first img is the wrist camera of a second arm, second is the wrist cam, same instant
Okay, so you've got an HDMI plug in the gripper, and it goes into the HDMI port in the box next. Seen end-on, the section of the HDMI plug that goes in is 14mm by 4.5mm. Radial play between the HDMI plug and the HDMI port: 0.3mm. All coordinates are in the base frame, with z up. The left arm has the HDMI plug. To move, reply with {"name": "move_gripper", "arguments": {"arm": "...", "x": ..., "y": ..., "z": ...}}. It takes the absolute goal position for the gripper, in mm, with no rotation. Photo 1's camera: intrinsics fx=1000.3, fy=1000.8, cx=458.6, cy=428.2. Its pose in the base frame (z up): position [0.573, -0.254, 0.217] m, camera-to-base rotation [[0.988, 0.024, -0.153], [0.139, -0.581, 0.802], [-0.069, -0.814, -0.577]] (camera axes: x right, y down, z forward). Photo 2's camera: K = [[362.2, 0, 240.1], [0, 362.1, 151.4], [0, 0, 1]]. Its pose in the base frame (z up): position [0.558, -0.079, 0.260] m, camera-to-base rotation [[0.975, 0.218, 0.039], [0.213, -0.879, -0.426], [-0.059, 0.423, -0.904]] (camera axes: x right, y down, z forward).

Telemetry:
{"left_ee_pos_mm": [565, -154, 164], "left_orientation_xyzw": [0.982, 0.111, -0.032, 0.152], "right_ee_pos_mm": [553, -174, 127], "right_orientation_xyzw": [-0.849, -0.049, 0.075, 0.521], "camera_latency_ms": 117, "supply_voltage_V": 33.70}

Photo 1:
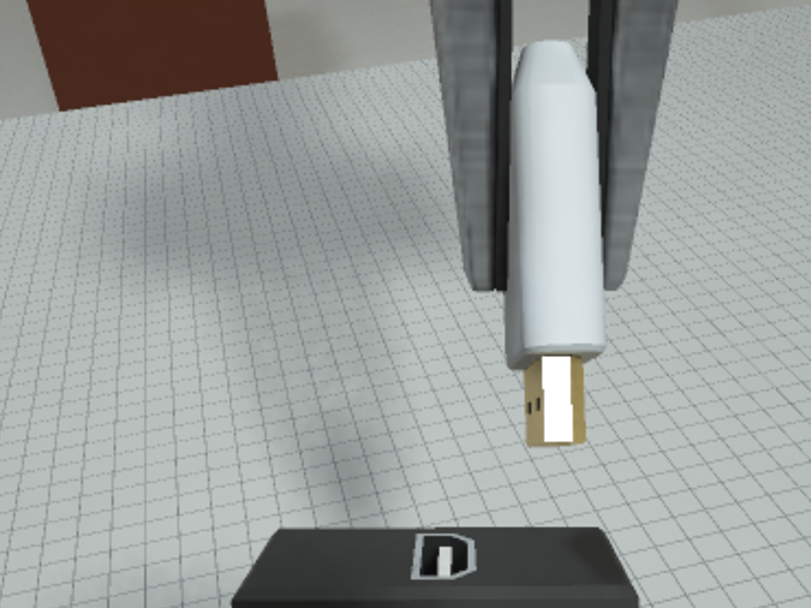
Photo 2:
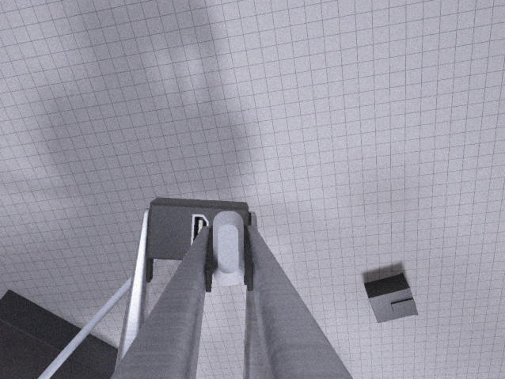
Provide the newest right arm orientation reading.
[-0.849, -0.049, 0.075, 0.521]
